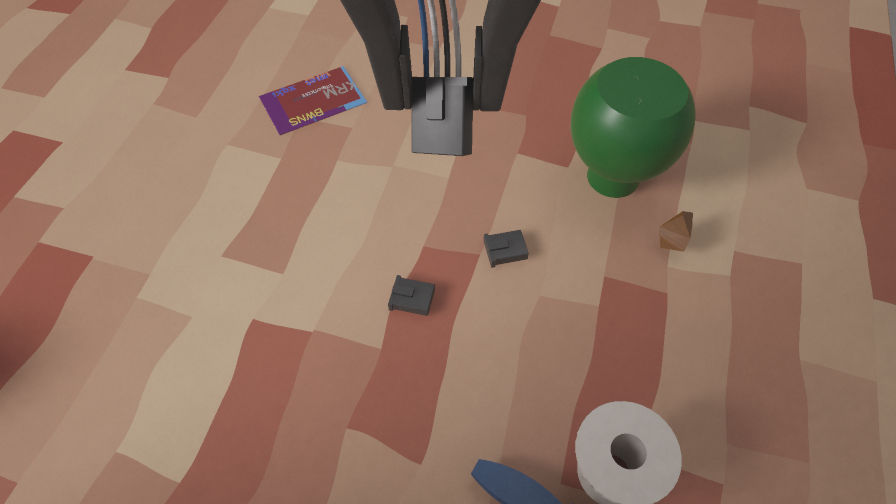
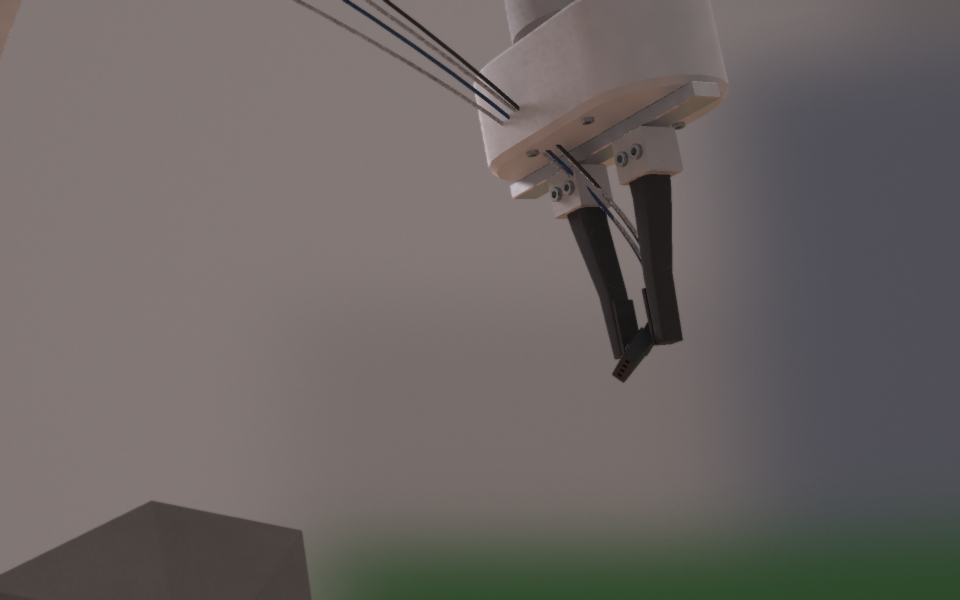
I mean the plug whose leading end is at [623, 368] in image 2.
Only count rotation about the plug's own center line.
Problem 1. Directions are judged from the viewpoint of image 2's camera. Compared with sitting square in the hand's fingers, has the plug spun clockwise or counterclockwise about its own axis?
counterclockwise
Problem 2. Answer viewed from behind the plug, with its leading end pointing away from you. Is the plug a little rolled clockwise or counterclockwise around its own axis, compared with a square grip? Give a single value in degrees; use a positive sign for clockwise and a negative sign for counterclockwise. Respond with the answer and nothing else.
26
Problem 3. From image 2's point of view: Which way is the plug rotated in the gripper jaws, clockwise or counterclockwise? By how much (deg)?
26° counterclockwise
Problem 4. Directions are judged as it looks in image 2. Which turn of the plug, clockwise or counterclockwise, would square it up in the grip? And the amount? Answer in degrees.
26° clockwise
